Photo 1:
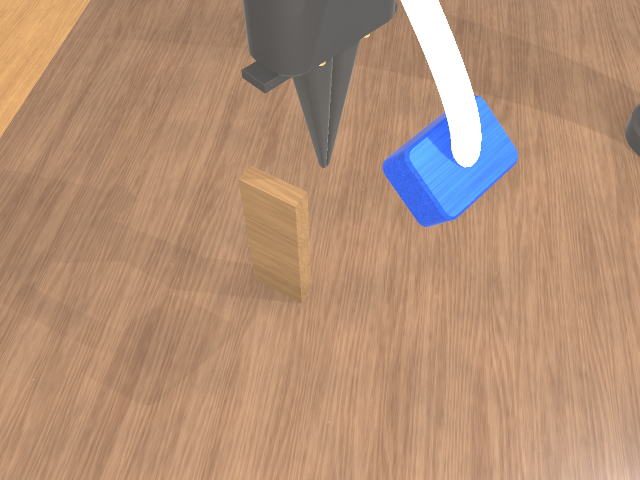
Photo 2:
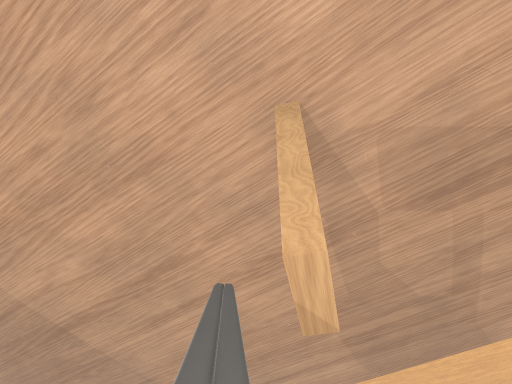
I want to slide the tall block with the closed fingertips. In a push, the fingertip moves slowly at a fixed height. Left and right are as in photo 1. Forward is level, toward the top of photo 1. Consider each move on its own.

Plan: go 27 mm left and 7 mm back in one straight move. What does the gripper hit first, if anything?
Nothing

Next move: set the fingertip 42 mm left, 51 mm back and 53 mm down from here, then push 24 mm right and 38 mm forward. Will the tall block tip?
Yes.

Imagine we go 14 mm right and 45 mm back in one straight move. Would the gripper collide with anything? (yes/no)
no

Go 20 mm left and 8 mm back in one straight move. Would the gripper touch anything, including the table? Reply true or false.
false
